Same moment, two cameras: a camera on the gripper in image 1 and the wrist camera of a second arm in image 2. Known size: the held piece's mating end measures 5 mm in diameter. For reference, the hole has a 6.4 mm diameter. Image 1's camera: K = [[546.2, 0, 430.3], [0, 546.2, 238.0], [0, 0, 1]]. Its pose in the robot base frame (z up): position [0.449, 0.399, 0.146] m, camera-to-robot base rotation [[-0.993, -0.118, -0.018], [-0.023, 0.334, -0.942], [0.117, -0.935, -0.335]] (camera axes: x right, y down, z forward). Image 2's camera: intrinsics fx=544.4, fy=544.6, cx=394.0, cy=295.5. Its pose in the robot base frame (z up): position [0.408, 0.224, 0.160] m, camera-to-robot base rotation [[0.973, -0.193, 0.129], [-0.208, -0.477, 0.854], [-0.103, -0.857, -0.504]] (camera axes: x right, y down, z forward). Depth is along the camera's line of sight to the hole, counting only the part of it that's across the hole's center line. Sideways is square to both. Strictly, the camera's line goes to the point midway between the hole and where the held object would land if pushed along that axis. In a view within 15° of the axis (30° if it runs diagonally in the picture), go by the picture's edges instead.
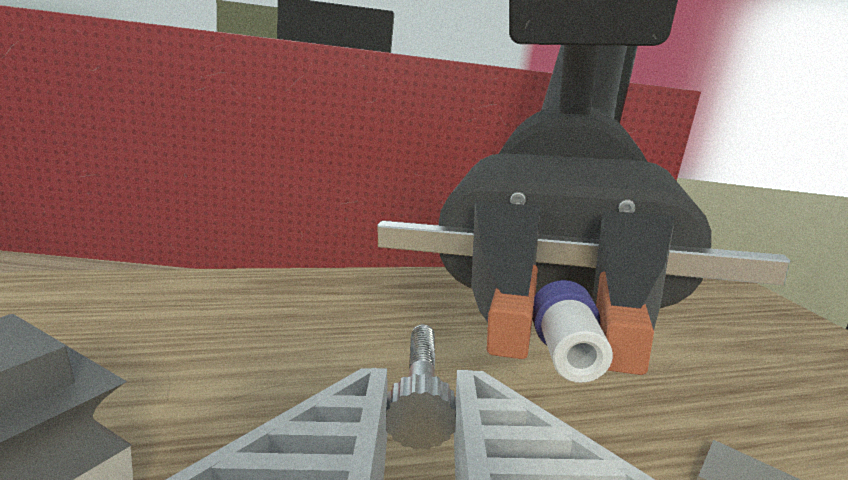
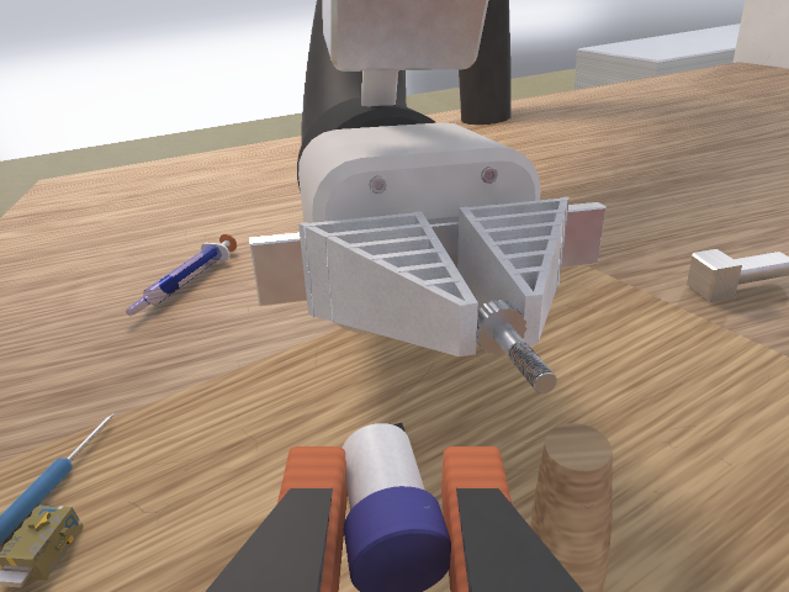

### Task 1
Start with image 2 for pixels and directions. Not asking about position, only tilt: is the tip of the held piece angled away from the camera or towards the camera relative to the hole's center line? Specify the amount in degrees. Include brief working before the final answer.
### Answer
Tip at [546, 383]
20 mm back along its center line: [503, 334]
If it were straight, that would be at [507, 328]
The difference has a component of 3.6 px away from the camera
At about 3.47 px/mm, that's 3.6 / 3.47 = 1.0 mm
Its tail end leans asin(1.0 / 20) = 3° that way, so its tip points towards the camera
=> 3° towards
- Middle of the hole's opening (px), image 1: [583, 358]
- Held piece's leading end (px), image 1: [422, 334]
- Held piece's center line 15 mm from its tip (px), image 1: [421, 380]
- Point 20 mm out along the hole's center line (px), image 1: [609, 418]
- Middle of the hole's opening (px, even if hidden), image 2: [375, 448]
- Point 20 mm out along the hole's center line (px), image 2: [359, 380]
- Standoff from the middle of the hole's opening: 3.5 mm
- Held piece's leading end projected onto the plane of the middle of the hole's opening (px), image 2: [554, 395]
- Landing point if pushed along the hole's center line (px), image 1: [423, 326]
